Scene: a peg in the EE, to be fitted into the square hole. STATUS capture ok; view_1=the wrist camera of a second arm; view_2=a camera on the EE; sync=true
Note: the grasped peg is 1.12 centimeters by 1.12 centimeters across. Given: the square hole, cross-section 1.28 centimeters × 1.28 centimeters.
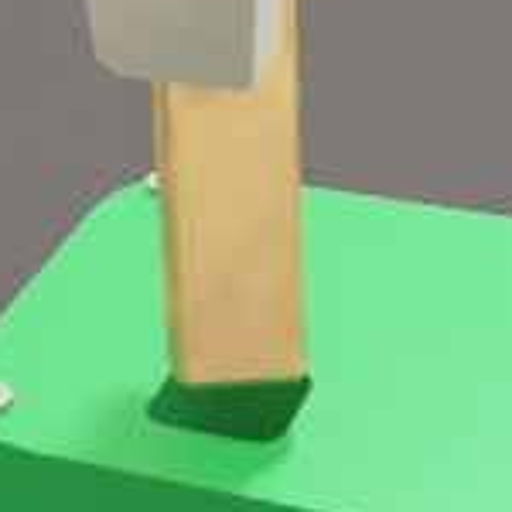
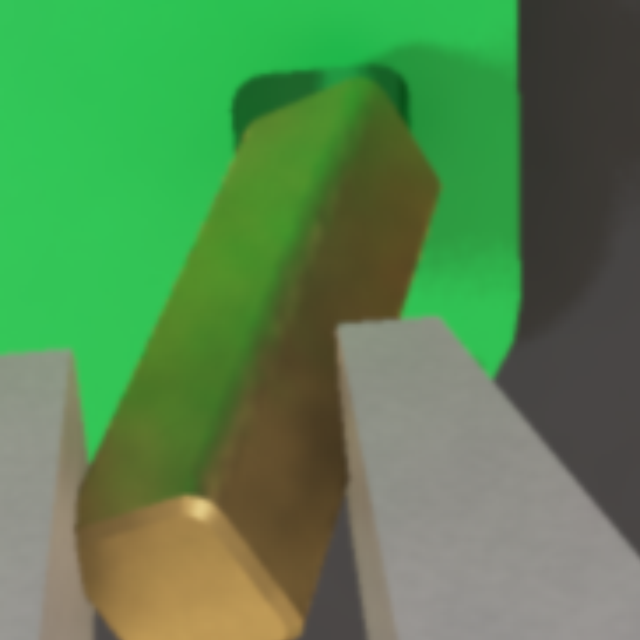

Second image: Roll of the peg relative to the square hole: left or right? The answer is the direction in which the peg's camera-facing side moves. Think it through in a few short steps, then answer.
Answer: Across its leading end, its midline runs from [309, 102] to [379, 210]
Matched to the square hole, that would run from [340, 96] to [349, 215]
So it's rolled about 27° left
=> Left
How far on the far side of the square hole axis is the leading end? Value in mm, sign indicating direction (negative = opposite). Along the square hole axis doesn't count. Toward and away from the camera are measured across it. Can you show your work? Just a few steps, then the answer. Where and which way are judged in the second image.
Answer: The second image: leading end at [344, 157], square hole at [323, 152]
The first image: leading end at [235, 372], square hole at [230, 396]
Let g be the gap along the axis, d the offset away from the second image's camera, and s the offset to the right in the second image
s ≈ 1.5 mm
In the second image it looks 0.6 mm out along the axis: 0.39 g + 0.92 d - 0.01 s = 0.6
In the first image it looks 2.1 mm out along the axis: 0.84 g + 0.12 d - 0.52 s = 2.1
Solving: g = 3.5 mm, d = -0.8 mm
=> -0.8
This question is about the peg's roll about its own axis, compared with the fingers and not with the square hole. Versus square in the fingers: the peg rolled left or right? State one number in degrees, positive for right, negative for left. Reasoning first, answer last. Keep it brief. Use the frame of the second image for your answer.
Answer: Across its leading end, its midline runs from [309, 102] to [379, 210]
Square in the fingers, that would run from [342, 96] to [347, 215]
So it's rolled about 29° left
=> -29
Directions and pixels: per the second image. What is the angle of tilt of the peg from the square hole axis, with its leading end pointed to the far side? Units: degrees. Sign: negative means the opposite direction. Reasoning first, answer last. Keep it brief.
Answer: Leading end at [344, 157]
30 mm back along its center line: [238, 428]
If it were straight, that would be at [379, 361]
The difference has a component of 58.3 px to the far side
At about 14.87 px/mm, that's 58.3 / 14.87 = 3.9 mm
Its tail end leans asin(3.9 / 30) = 7° that way, so its leading end points to the near side
=> -7
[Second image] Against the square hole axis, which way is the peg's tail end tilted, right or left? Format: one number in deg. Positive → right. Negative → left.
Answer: -17
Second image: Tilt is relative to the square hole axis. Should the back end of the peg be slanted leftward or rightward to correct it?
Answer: It should be slanted rightward.
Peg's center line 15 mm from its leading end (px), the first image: [228, 201]
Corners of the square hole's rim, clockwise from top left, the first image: [186, 349], [320, 373], [277, 448], [137, 419]
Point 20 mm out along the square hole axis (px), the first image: [234, 193]
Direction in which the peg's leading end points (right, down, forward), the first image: [0.07, 0.96, 0.26]
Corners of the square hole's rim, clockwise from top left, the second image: [228, 76], [408, 60], [414, 224], [242, 238]
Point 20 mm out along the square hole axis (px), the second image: [340, 273]
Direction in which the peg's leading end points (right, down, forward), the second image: [0.29, -0.62, 0.73]
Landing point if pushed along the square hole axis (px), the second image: [341, 138]
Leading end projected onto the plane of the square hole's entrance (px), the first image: [235, 406]
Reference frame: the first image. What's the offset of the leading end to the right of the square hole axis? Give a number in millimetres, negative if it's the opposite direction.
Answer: 0.5
